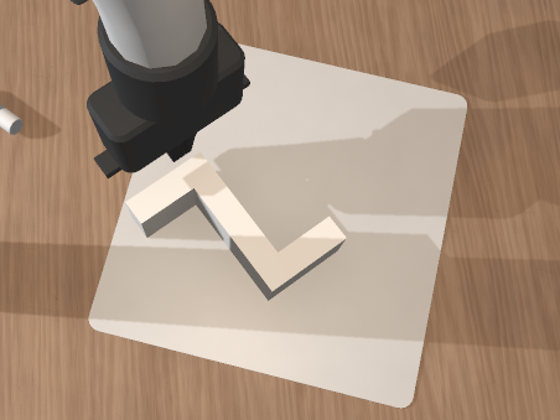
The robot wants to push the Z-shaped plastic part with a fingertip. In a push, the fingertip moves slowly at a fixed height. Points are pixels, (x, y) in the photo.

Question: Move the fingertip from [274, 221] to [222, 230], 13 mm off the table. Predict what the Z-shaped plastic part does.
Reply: It slides along with almost no turn.
